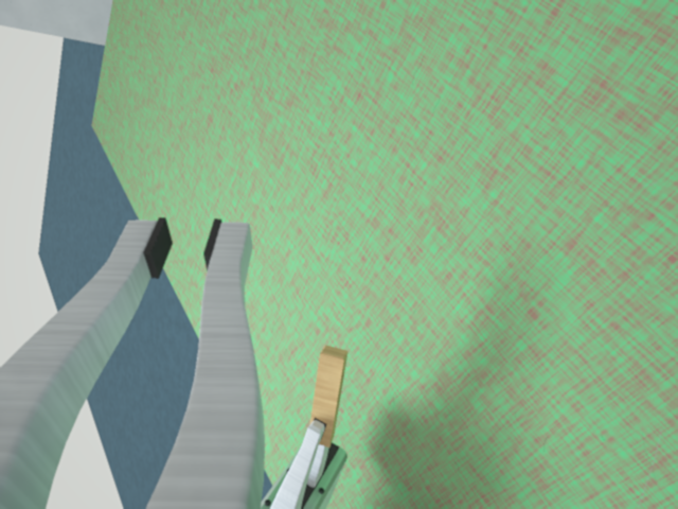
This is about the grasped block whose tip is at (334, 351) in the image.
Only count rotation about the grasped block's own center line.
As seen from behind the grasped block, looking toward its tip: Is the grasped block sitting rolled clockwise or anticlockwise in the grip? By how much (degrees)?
7.7° clockwise
